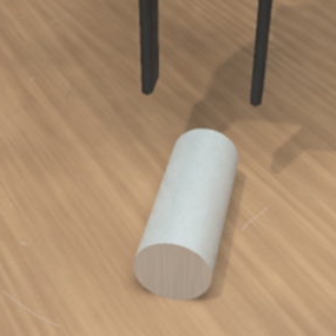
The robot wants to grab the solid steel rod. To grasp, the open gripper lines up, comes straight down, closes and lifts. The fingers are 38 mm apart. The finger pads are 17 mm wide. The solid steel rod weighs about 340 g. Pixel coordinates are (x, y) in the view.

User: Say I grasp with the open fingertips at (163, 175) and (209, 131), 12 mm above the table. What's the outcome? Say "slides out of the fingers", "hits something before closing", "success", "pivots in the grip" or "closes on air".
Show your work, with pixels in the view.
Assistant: Way in: a finger hits the solid steel rod at (176, 159).
Answer: hits something before closing
